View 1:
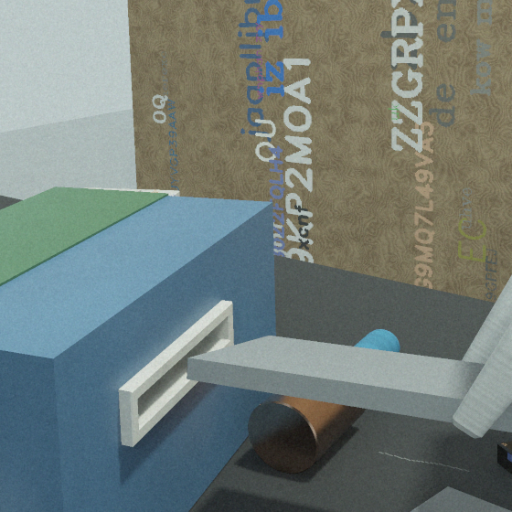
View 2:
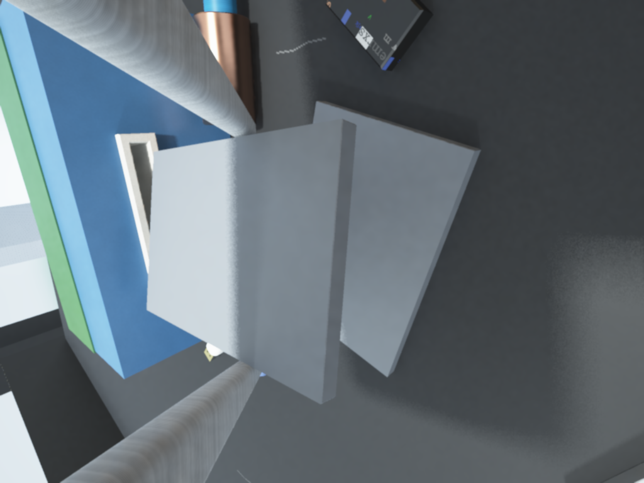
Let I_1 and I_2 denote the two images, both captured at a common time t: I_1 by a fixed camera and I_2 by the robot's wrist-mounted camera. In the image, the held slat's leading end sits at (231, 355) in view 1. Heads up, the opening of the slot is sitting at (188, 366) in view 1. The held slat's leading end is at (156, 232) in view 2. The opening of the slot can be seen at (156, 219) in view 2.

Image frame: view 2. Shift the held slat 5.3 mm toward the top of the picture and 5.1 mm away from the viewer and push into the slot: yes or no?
No. Twist the held slat 14.7° anticlockwise, as seen from its back end. Then make that move, and guide it straight in.
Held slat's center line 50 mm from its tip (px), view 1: (430, 384)
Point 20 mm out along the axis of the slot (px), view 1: (258, 377)
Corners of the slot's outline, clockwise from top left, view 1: (138, 399), (229, 316), (229, 339), (139, 427)
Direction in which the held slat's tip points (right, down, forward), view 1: [-0.86, -0.04, 0.51]
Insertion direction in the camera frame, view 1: [-0.86, -0.04, 0.51]
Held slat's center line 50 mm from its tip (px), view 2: (227, 244)
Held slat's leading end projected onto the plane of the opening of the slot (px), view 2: (142, 229)
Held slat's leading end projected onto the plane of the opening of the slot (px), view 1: (183, 347)
